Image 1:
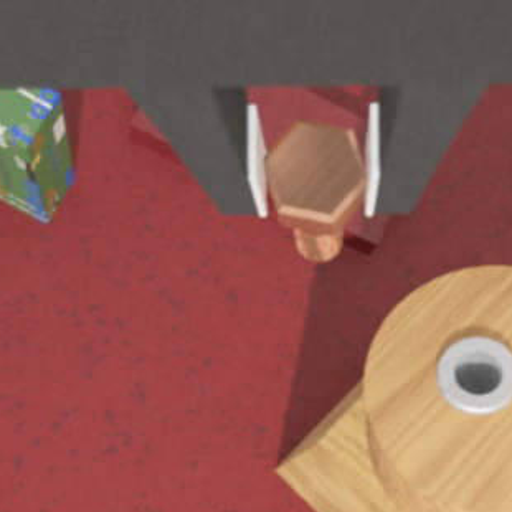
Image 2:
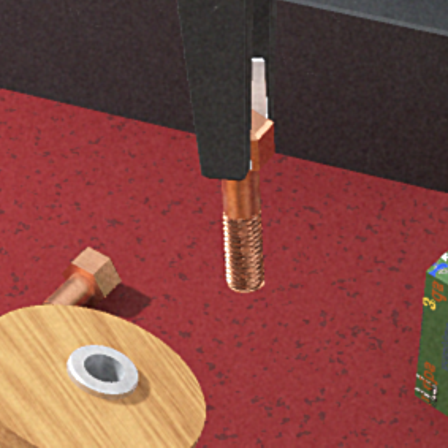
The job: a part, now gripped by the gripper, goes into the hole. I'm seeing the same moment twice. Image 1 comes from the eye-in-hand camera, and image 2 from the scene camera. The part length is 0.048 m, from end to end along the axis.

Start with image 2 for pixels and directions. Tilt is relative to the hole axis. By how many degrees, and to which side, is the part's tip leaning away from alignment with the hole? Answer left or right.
21 degrees, right

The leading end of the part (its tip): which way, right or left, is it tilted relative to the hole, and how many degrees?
Right, 21°

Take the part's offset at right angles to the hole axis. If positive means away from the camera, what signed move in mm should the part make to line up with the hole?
-32.7 mm

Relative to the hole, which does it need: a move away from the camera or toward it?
toward

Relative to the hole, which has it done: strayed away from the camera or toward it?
away

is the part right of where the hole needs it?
yes
